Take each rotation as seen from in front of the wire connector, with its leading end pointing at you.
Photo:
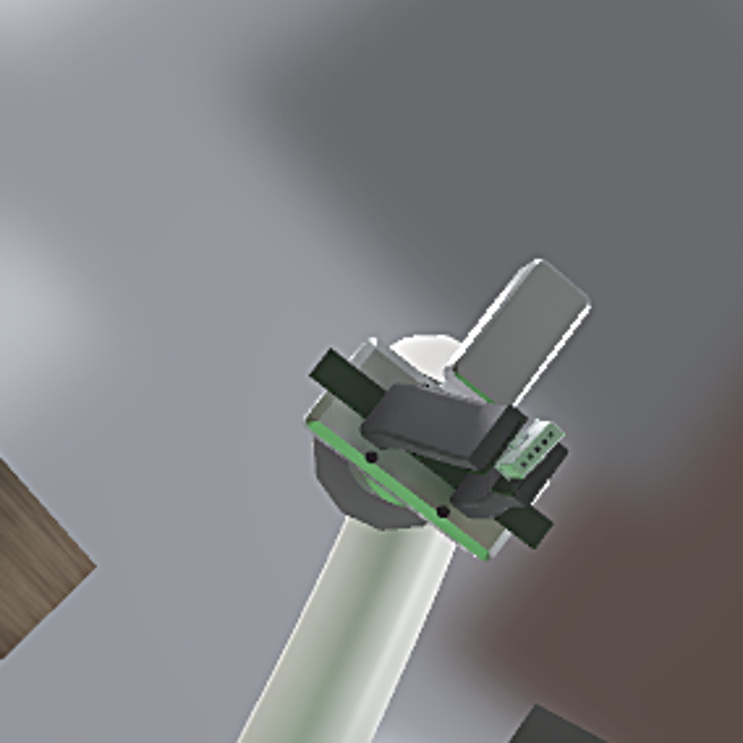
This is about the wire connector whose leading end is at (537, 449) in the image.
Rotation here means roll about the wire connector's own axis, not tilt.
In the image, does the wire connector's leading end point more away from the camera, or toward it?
toward
